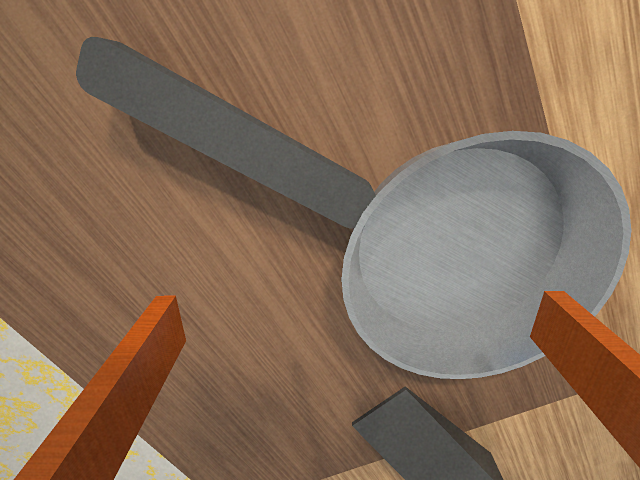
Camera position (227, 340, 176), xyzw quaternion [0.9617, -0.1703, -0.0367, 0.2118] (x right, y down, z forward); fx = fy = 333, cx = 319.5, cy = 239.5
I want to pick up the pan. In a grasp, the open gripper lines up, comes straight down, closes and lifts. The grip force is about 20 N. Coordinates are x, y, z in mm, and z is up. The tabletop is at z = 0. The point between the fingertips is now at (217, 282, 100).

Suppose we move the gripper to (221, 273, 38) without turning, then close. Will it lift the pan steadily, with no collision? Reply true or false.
false

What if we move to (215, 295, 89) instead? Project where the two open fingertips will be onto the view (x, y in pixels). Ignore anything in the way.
(167, 261) and (498, 257)

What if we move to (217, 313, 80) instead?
(155, 195) and (485, 191)

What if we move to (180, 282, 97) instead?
(80, 343) and (402, 339)

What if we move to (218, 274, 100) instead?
(198, 337) and (538, 333)

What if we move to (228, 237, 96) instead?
(281, 402) and (571, 399)

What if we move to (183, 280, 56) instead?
(153, 277) and (387, 274)

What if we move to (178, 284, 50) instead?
(144, 265) and (371, 262)
